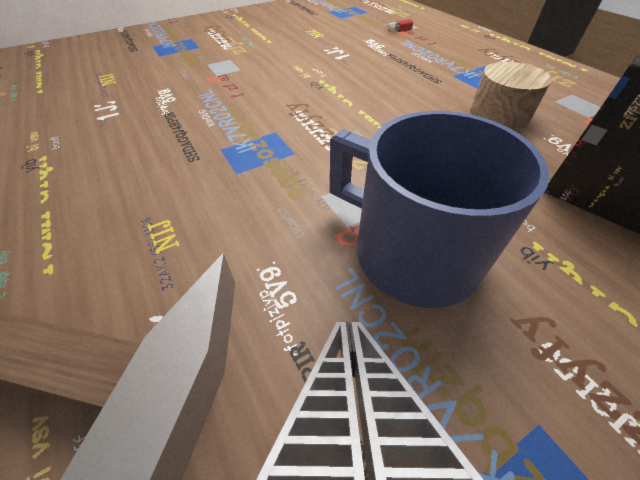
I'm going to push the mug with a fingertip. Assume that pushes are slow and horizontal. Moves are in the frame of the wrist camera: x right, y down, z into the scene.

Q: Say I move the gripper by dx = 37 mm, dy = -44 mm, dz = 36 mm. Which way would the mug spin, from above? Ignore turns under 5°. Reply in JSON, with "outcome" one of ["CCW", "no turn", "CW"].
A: {"outcome": "no turn"}

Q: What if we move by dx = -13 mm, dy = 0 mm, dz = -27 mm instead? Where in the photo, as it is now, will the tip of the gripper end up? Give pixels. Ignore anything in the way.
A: (316, 356)

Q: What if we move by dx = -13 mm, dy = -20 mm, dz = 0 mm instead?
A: (317, 288)
